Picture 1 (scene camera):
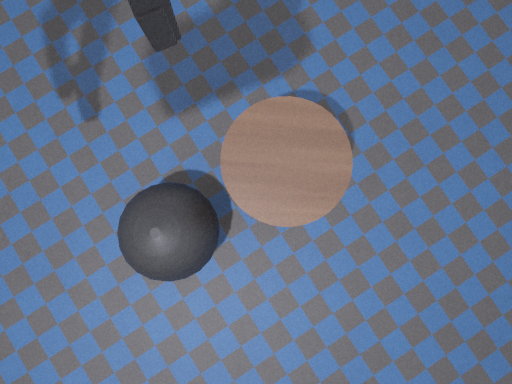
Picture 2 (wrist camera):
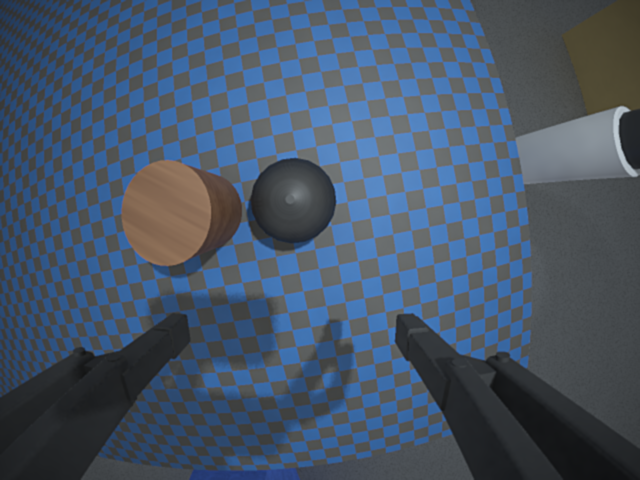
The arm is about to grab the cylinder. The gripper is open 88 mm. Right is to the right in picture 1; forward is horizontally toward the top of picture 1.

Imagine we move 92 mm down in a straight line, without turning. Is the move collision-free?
Yes.
